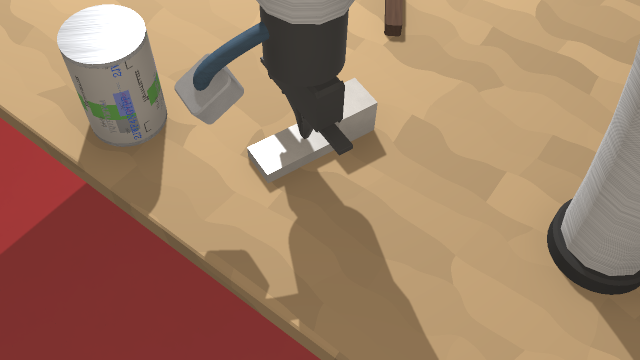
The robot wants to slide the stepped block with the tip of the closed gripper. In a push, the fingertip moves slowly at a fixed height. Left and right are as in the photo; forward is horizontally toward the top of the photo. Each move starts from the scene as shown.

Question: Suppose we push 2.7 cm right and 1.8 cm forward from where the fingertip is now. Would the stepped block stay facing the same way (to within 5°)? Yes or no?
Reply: Yes

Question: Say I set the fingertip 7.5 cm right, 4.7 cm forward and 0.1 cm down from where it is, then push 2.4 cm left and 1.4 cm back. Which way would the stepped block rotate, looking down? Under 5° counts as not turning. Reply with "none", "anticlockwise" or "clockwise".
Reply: none

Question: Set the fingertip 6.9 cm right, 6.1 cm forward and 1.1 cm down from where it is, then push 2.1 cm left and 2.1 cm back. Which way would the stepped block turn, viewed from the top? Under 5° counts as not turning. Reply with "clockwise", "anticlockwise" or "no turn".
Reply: no turn

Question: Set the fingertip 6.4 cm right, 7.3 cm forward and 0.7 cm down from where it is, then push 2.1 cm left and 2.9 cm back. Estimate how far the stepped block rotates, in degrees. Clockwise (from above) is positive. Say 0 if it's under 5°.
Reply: 0

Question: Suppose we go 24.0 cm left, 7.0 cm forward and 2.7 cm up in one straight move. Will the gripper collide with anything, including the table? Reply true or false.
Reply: true

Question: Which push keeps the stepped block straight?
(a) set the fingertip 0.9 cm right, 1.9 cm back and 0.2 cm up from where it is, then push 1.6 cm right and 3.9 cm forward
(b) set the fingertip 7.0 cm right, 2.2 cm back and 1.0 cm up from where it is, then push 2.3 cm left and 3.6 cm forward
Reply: (a)

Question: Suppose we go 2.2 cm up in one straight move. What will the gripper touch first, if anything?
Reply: Nothing

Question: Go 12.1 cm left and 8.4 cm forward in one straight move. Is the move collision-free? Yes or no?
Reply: No
